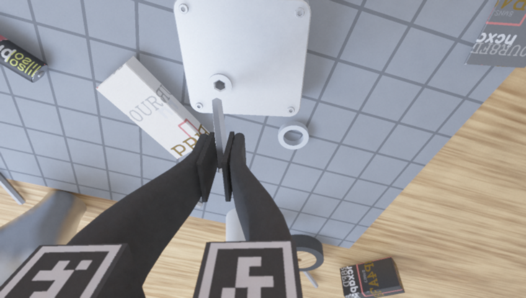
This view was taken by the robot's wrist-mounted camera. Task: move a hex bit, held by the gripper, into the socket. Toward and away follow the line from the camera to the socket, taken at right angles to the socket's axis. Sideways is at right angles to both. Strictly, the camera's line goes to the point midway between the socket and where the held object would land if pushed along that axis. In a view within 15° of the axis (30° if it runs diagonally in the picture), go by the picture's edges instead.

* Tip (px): (216, 101)
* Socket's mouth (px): (219, 85)
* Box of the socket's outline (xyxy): [214, 81, 224, 90]
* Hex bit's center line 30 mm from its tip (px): (221, 141)
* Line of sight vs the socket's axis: 30°
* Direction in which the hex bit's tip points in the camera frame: [-0.19, -0.73, 0.65]
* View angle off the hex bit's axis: 38°
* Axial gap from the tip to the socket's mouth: 10 mm
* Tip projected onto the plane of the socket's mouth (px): (219, 92)
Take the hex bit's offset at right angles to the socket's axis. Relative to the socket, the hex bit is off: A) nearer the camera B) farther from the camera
B
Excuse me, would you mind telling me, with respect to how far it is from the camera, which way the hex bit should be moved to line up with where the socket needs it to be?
Nearer the camera
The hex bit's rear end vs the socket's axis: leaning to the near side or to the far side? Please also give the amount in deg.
Far side, 2°
